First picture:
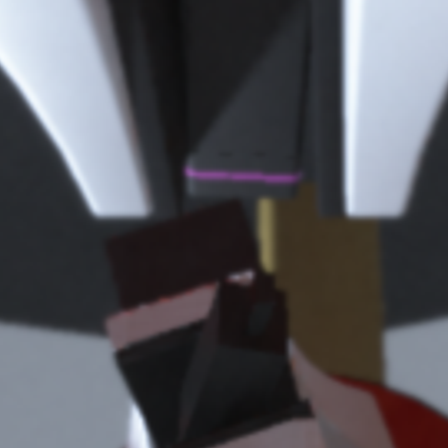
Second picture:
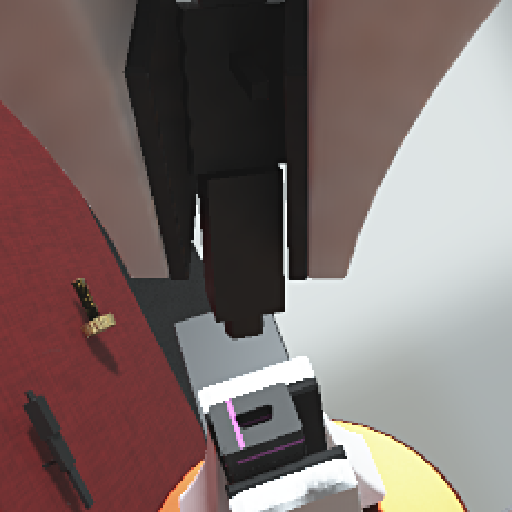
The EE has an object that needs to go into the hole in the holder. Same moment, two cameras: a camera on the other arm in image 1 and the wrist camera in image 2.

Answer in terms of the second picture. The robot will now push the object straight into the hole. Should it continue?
Not yet. Swing the object's back end 10° left and 13° toward the camera, pivoting on its tip. Shift the object 1.7 mm left and 2.2 mm away from the camera. Then guide it straight in.
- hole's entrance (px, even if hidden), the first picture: (245, 138)
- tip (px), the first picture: (265, 286)
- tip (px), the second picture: (245, 333)
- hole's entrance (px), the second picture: (254, 417)
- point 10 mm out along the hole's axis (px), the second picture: (243, 375)
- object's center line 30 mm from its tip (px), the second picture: (235, 98)
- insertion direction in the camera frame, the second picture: [0.10, 0.70, 0.71]
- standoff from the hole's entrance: 20.9 mm
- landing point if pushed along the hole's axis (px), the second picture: (269, 426)
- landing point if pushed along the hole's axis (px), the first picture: (273, 154)
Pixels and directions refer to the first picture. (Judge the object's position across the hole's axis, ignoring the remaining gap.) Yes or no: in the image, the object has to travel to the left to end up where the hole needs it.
Yes
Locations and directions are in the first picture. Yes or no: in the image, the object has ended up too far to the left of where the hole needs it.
No
